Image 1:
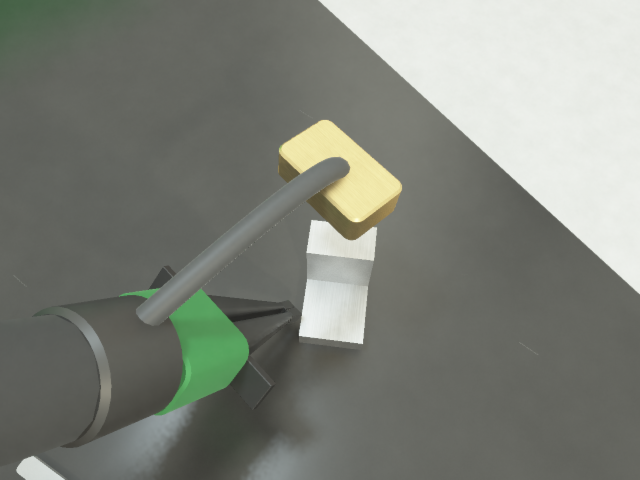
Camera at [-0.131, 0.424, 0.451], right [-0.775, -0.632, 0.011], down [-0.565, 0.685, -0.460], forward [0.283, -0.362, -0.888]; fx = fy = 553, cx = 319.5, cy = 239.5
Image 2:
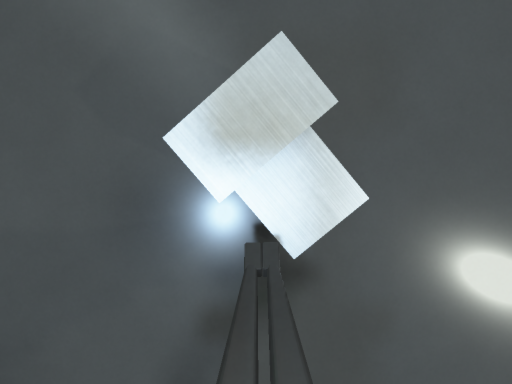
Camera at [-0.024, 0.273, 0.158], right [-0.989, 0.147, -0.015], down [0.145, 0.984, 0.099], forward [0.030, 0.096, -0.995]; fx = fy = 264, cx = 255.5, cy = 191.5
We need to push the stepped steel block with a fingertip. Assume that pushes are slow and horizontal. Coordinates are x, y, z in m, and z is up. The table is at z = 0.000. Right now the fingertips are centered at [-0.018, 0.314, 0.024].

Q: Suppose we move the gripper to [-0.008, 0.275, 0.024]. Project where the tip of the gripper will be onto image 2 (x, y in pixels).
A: [229, 175]

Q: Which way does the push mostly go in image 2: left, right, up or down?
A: up

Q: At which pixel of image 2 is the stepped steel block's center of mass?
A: [268, 153]

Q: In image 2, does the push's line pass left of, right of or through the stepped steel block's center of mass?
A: Left of it

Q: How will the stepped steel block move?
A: It slides, and turns clockwise by about 15° (seen from above).
